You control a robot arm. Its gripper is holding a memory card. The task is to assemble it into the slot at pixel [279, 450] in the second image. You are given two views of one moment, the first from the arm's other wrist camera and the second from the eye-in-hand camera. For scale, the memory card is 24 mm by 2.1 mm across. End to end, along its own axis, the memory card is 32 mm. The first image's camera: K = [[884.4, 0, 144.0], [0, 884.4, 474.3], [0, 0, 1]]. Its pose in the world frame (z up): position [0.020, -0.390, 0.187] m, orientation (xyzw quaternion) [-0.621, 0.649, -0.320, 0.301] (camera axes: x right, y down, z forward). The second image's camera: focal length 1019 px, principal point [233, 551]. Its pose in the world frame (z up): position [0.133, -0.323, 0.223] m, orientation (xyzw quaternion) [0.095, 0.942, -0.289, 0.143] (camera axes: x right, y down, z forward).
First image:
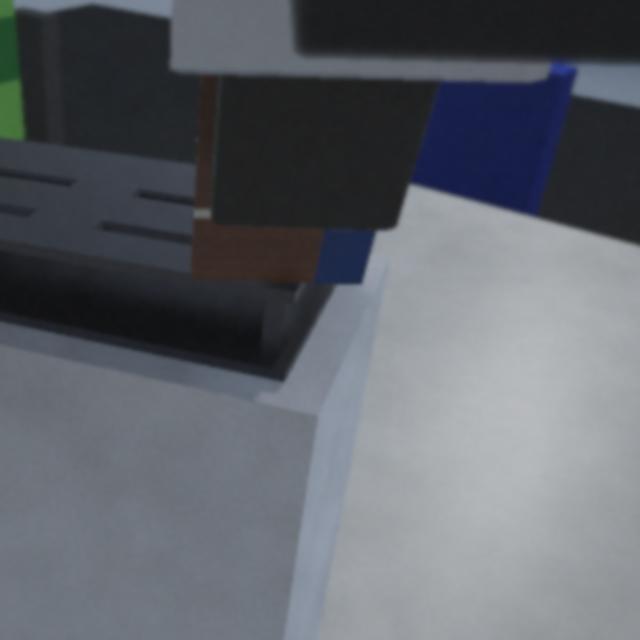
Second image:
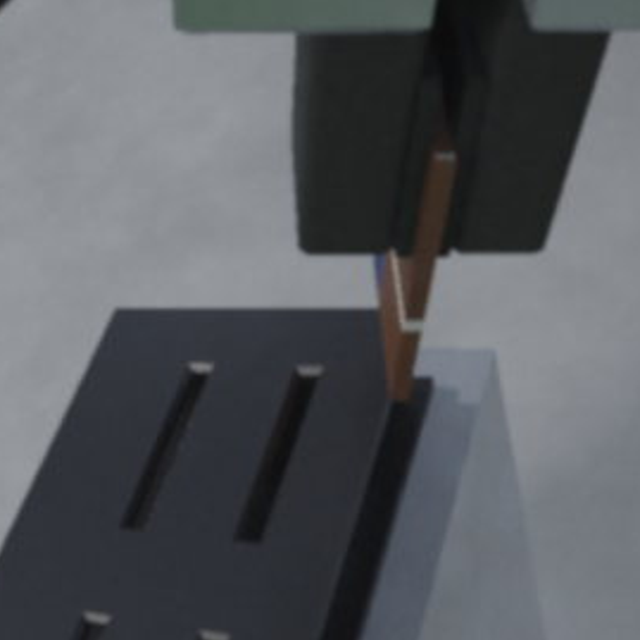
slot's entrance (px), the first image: [172, 237]
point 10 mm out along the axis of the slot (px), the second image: [253, 396]
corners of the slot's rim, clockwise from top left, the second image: [299, 370], [317, 371], [258, 539], [239, 536]
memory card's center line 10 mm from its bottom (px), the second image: [400, 263]
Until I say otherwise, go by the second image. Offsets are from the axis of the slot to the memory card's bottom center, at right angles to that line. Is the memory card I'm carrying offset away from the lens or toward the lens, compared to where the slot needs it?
It's offset away from the lens.
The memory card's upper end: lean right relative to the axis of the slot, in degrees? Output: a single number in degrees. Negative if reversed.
18
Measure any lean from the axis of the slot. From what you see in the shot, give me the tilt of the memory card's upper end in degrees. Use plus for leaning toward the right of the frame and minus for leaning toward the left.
18°
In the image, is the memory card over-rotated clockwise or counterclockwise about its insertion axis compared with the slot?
counterclockwise
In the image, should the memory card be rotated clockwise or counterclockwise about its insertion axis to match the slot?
clockwise
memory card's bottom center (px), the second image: [389, 327]
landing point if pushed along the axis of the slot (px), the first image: [275, 281]
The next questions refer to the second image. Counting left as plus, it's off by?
-17 mm
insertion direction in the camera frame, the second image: [0.32, 0.52, 0.79]
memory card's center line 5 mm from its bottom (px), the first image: [279, 251]
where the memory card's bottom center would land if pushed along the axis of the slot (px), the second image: [390, 330]
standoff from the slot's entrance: 0 mm
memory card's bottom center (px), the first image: [275, 278]
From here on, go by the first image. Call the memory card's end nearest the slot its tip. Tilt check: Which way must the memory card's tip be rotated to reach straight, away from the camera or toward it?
The tip must be rotated 19° toward the camera.
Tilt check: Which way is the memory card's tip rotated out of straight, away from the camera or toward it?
The tip is rotated 19° away from the camera.
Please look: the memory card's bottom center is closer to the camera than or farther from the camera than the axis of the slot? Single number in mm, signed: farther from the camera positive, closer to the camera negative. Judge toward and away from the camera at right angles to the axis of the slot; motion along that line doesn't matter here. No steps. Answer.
-14
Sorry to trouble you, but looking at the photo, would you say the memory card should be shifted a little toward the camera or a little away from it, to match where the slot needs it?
away
